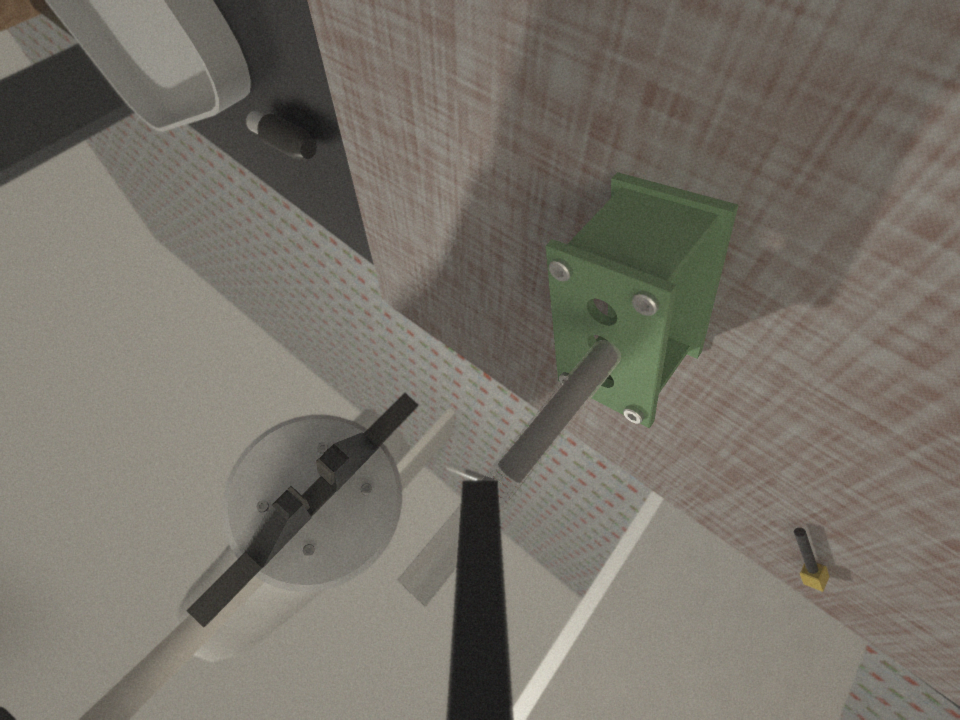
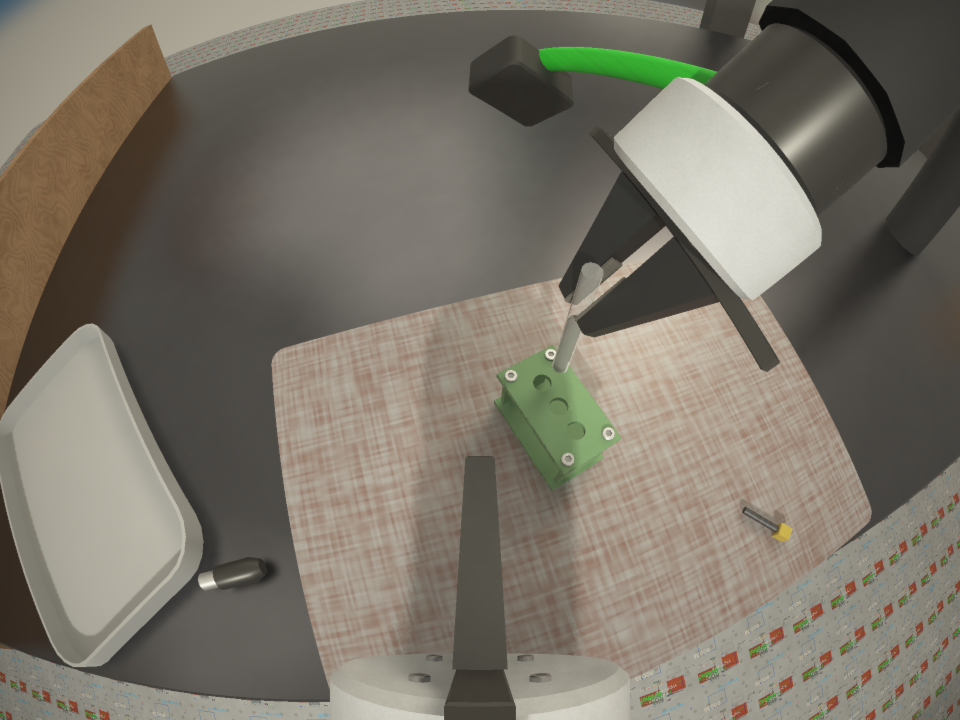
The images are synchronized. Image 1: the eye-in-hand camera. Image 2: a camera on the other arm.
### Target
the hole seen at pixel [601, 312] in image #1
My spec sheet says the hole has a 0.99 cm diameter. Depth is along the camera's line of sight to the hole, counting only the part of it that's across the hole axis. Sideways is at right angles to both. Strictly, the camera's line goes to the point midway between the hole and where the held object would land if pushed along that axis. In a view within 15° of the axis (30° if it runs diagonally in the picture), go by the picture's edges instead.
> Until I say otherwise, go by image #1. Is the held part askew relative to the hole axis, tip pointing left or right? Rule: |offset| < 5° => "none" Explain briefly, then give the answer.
Tip at [609, 350]
50 mm back along its center line: [491, 494]
If it were straight, that would be at [494, 494]
The difference has a component of 2.1 px left
At about 4.4 px/mm, that's 2.1 / 4.4 = 0.5 mm
Its tail end leans asin(0.5 / 50) = 1° that way, so its tip points right
Answer: none
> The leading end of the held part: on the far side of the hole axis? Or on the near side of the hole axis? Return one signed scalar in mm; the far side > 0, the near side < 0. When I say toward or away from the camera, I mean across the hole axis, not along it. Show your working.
Image #1: tip at [609, 350], hole at [601, 312]
Image #2: tip at [559, 367], hole at [542, 382]
Let g be the gap along the axis, d the offset away from image #1's camera, and s the offset to the right in image #1
s ≈ 8.0 mm
In image #1 it looks 6.5 mm out along the axis: 0.81 g + 0.58 d - 0.02 s = 6.5
In image #2 it looks 9.9 mm out along the axis: 0.46 g - 0.8 d + 0.38 s = 9.9
Solving: g = 10.2 mm, d = -2.7 mm
Answer: -2.7
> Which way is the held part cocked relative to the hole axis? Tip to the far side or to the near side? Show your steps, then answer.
If it were straight, the held part would be seen about 57° from end-on
It's seen about 58° from end-on
Its tail end leans 58 - 57 = 1° to the far side, so its tip points to the near side
Answer: Near side
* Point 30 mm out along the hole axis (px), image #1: [540, 386]
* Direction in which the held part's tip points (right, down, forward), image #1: [0.64, -0.68, 0.37]
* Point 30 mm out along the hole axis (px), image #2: [550, 354]
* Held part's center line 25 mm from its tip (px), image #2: [568, 343]
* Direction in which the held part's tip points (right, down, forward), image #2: [0.00, 0.46, 0.89]
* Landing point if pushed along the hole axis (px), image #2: [556, 376]
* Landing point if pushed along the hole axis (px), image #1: [628, 325]
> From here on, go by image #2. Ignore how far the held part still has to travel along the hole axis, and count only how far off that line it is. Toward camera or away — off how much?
6.1 mm away from the camera.
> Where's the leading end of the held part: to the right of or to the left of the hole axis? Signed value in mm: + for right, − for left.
5.9
